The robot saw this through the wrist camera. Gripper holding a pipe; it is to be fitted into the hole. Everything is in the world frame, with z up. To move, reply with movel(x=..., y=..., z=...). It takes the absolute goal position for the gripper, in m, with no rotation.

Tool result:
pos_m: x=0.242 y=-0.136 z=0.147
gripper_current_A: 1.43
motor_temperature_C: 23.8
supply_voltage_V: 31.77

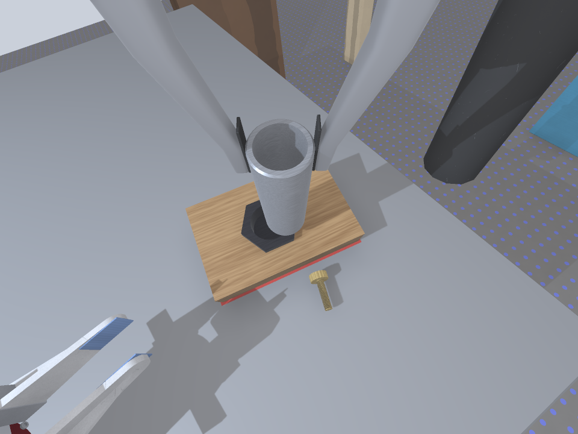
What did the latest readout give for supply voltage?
31.77 V
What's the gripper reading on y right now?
-0.136
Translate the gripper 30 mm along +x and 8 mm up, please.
movel(x=0.272, y=-0.136, z=0.155)
